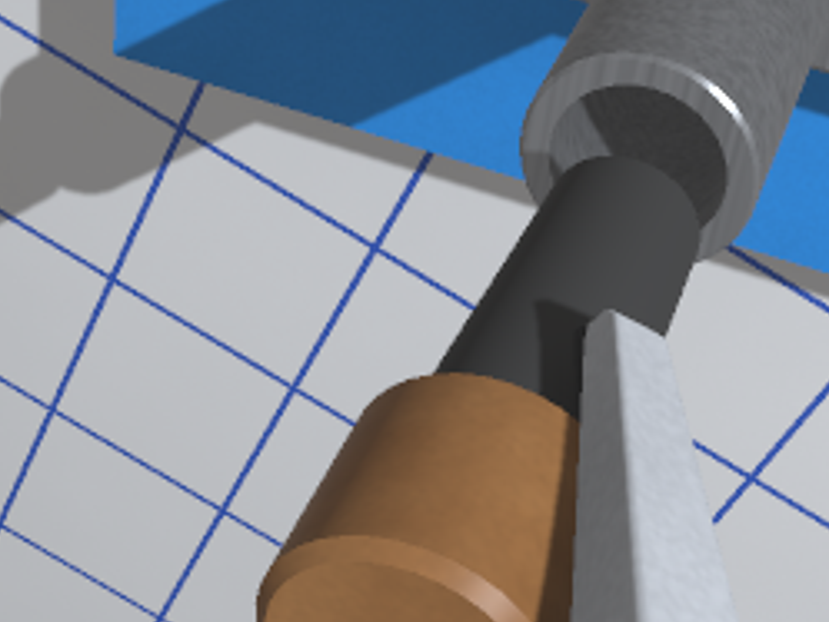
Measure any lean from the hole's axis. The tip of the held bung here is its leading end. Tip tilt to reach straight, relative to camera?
3° away from the camera.
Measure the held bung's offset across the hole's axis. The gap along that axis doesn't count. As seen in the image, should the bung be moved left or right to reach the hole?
Left
